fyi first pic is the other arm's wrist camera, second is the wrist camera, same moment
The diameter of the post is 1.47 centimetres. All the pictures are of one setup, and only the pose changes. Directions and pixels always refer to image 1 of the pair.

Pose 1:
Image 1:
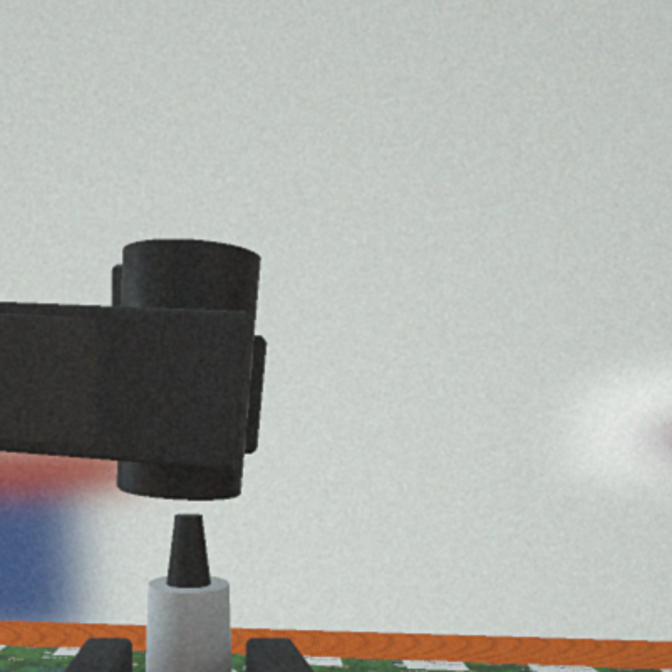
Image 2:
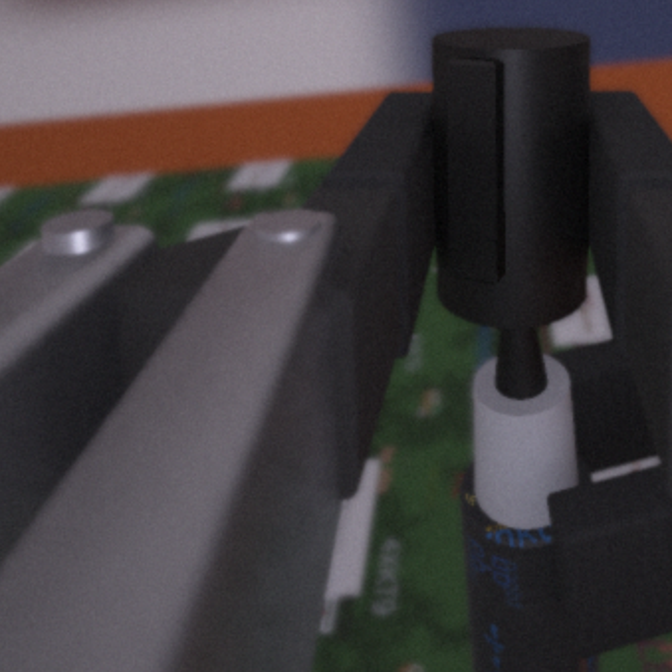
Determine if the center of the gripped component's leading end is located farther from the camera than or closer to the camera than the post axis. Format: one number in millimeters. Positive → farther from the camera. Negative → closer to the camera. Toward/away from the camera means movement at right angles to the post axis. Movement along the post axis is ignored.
0.9
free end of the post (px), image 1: (188,515)
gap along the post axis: 3.8 mm

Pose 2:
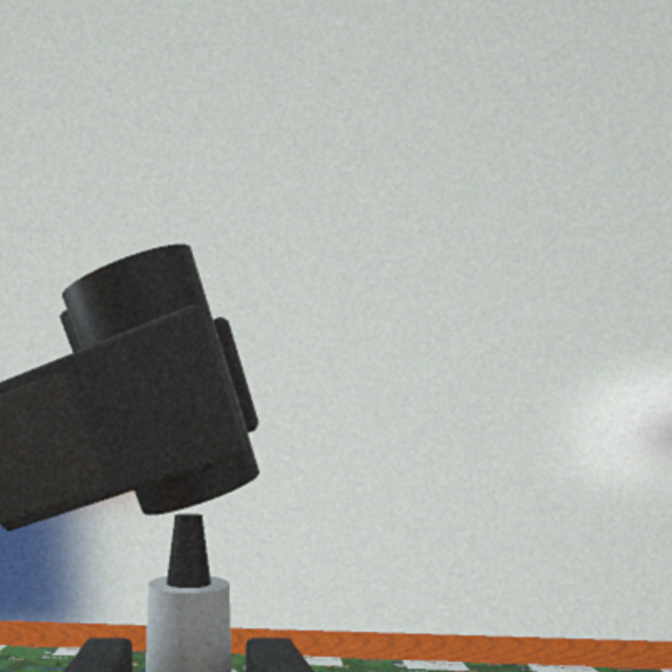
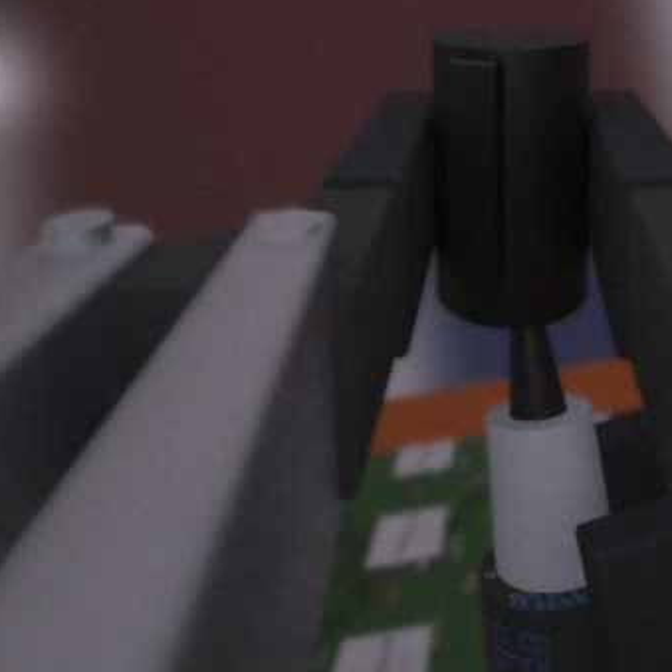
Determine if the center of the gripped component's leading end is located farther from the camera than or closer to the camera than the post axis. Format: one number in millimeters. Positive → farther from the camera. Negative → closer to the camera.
1.2
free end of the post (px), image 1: (188,515)
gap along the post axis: 3.3 mm
